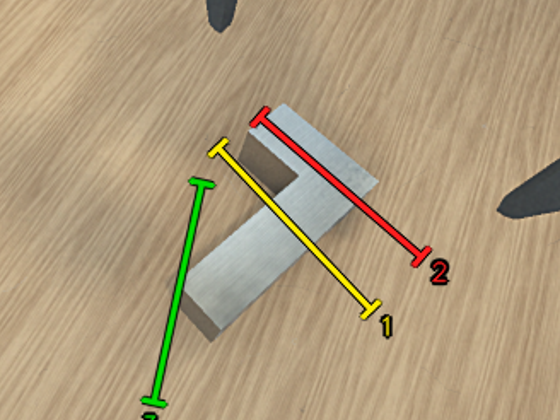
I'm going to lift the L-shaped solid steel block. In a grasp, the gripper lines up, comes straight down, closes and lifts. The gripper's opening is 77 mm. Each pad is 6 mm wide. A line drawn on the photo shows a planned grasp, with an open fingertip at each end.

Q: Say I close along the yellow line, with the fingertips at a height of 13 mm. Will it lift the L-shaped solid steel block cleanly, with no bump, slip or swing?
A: Yes.
